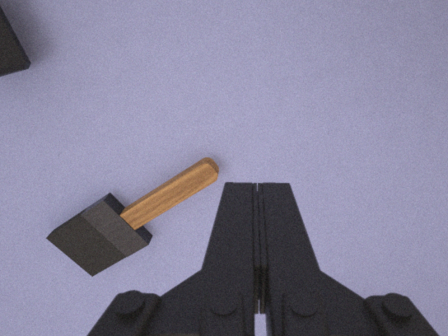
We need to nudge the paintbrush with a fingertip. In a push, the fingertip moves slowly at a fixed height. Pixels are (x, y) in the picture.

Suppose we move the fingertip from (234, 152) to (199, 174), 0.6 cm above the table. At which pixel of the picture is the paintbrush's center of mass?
(123, 222)

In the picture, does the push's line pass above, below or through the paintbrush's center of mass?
Through it

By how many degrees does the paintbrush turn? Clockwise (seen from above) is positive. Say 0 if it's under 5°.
0
